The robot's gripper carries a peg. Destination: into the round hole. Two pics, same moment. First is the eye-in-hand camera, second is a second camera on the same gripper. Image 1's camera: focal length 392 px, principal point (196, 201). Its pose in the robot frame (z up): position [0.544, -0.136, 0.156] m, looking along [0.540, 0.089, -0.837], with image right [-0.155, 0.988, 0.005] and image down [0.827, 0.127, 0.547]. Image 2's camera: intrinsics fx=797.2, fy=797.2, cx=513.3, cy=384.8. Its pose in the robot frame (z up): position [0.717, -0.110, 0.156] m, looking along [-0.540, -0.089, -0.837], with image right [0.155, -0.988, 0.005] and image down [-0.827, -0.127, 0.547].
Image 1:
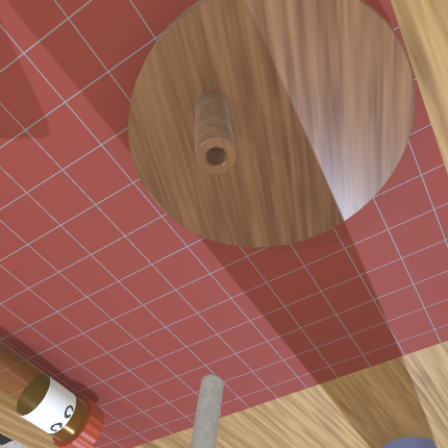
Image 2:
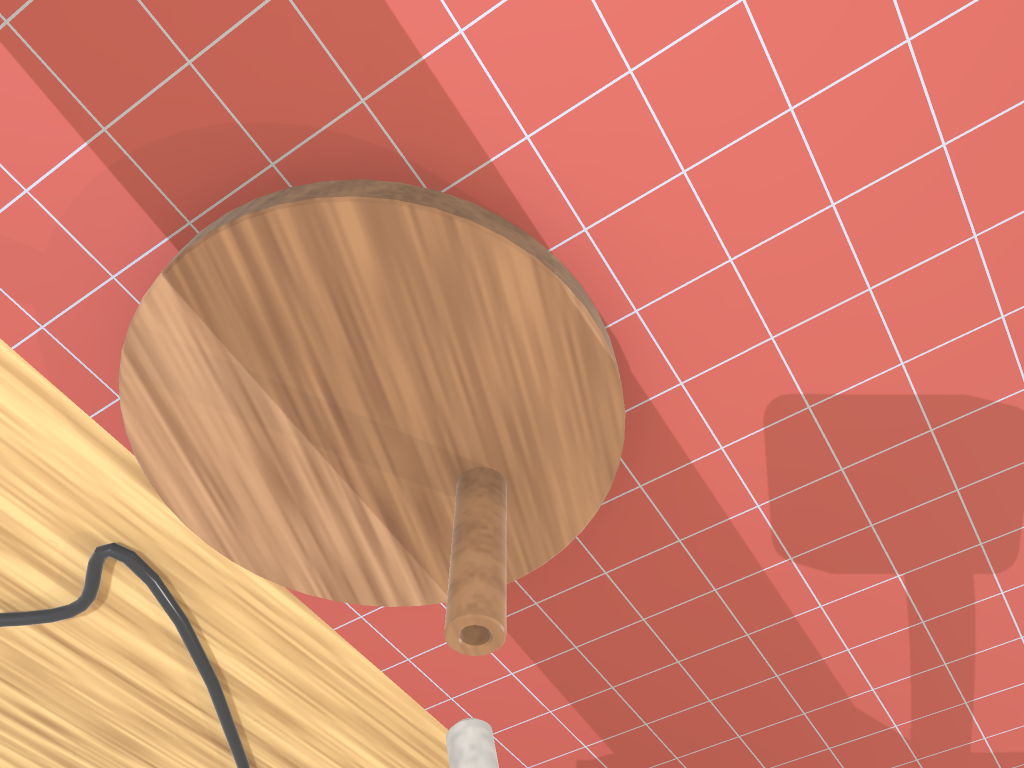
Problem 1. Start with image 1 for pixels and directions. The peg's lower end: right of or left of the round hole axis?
Left
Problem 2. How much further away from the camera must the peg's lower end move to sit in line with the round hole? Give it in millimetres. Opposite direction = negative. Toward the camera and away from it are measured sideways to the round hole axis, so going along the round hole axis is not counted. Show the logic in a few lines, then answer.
Image 1: tip at (213, 378), round hole at (216, 157)
Image 2: tip at (468, 728), round hole at (475, 637)
Let g be the gap along the axis, d the offset away from image 1's camera, and s the offset to the right in image 1
s ≈ -4.5 mm
In image 1 it looks 53.7 mm out along the axis: 0.45 g + 0.89 d + 0.04 s = 53.7
In image 2 it looks 10.3 mm out along the axis: 0.77 g - 0.63 d + 0.08 s = 10.3
Solving: g = 44.8 mm, d = 37.9 mm
Answer: -37.9
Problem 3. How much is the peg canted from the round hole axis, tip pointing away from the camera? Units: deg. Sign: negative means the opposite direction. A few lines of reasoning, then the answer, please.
If it were straight, the peg would be seen about 58° from end-on
It's seen about 60° from end-on
Its back end leans 60 - 58 = 2° away from the camera, so its tip points towards the camera
Answer: -2
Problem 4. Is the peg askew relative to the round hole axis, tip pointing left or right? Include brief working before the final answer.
Tip at (213, 378)
10 mm back along its center line: (207, 419)
If it were straight, that would be at (215, 419)
The difference has a component of 8.1 px left
At about 4.44 px/mm, that's 8.1 / 4.44 = 1.8 mm
Its back end leans asin(1.8 / 10) = 10° that way, so its tip points right
Answer: Right
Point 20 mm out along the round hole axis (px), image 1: (220, 194)
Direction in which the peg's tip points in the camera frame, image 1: [0.17, -0.57, 0.80]
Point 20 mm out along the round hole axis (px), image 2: (471, 732)
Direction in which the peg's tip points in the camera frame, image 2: [-0.18, -0.50, 0.85]
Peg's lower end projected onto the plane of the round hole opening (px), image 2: (479, 483)
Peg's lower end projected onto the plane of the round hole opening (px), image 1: (208, 257)
